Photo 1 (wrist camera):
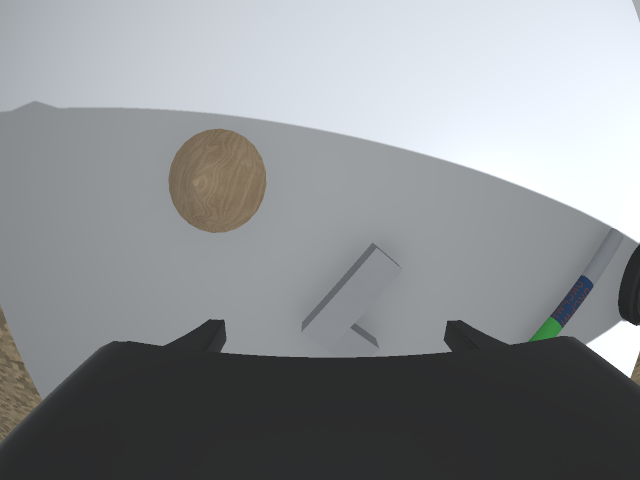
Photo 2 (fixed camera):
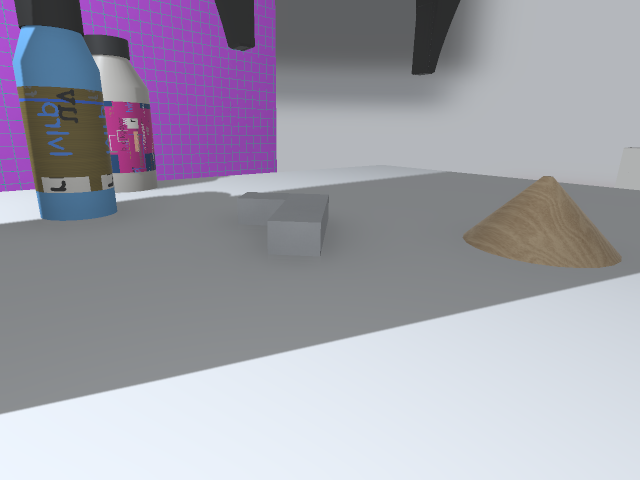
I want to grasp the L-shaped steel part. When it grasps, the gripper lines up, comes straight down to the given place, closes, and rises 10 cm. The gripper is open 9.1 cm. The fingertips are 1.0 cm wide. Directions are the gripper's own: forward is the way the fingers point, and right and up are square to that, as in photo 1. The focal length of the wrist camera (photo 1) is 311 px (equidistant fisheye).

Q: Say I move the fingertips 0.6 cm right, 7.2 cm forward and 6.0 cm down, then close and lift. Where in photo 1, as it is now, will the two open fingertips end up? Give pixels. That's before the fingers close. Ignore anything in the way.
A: (269, 358) and (400, 357)

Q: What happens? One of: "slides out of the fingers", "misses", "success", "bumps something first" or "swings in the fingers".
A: slides out of the fingers

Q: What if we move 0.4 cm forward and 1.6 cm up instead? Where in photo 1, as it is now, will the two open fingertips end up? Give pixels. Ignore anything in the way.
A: (225, 290) and (447, 292)

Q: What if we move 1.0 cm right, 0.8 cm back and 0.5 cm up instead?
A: (244, 329) and (475, 325)

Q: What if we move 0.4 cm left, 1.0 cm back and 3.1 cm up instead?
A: (200, 262) and (456, 266)

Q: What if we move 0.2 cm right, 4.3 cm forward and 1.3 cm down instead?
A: (251, 314) and (415, 315)
